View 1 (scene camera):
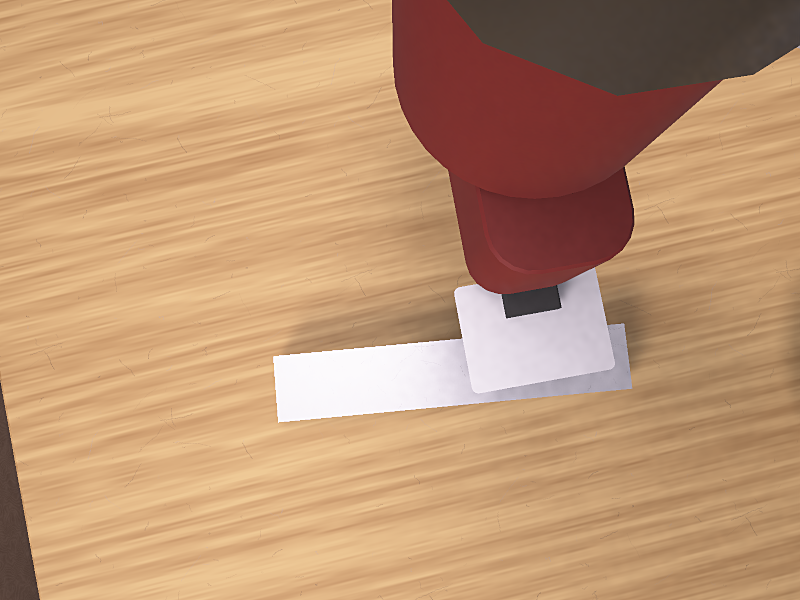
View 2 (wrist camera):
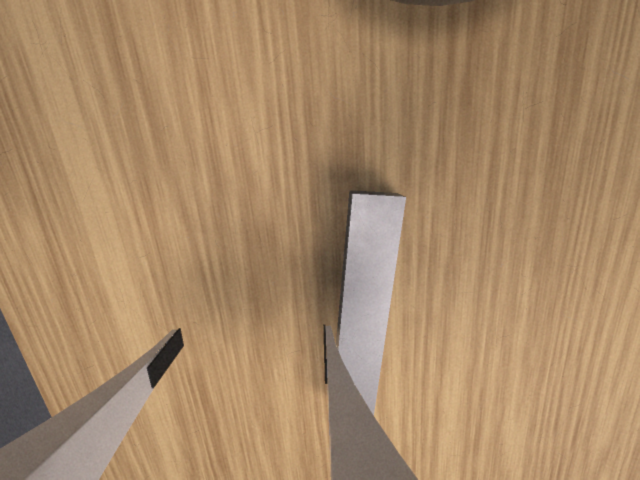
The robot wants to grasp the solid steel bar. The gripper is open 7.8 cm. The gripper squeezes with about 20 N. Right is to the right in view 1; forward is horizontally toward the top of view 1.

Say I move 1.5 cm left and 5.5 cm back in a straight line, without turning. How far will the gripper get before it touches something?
All the way
